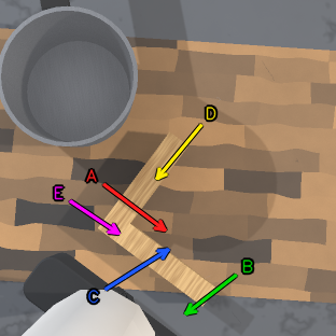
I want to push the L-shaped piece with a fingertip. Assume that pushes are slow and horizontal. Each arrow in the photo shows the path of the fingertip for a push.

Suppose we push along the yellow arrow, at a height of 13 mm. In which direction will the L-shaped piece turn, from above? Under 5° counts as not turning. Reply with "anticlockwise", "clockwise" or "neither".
anticlockwise
